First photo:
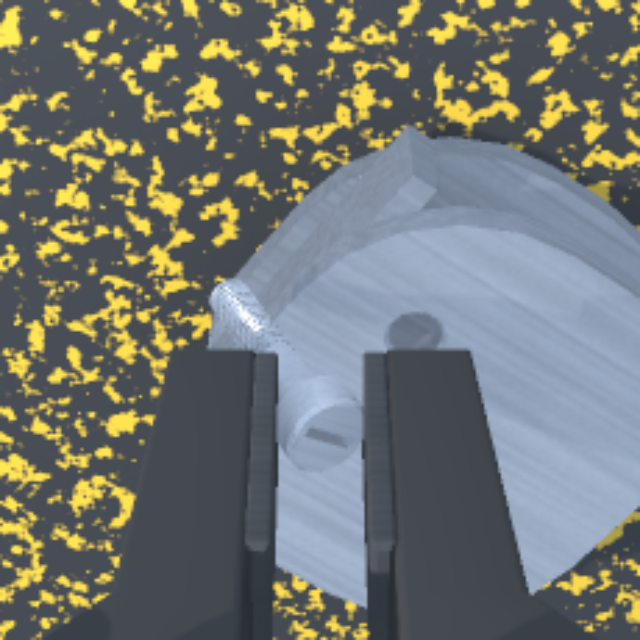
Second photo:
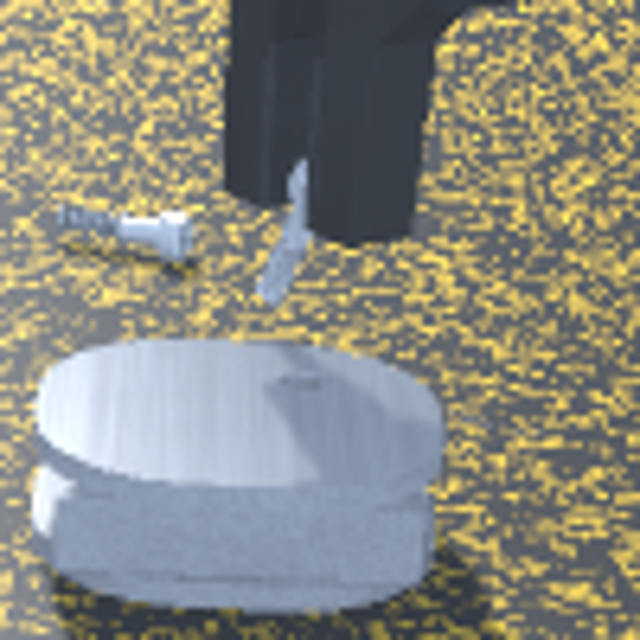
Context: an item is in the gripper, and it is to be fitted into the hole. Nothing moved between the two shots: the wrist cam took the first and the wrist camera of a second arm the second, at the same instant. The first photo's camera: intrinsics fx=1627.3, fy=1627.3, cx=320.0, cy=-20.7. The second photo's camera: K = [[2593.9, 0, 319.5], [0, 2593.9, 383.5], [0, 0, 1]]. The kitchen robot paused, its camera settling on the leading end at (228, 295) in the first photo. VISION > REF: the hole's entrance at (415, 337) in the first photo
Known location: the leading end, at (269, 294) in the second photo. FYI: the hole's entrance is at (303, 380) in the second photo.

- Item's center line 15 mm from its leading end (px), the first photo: (296, 390)
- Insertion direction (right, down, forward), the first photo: [0.00, -0.44, 0.90]
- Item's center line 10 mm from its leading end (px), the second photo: (294, 240)
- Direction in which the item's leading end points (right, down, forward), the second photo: [-0.34, 0.68, 0.65]
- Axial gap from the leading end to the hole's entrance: 4 mm
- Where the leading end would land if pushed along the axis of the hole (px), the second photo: (267, 323)
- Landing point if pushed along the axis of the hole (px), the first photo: (230, 269)
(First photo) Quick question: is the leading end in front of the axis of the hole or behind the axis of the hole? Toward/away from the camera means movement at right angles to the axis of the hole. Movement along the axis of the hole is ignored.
In front
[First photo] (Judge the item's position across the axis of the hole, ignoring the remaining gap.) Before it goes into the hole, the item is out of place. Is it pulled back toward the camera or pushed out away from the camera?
Pulled back
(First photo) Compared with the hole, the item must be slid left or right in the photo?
Right
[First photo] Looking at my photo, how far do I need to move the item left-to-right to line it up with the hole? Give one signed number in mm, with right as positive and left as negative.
+18 mm
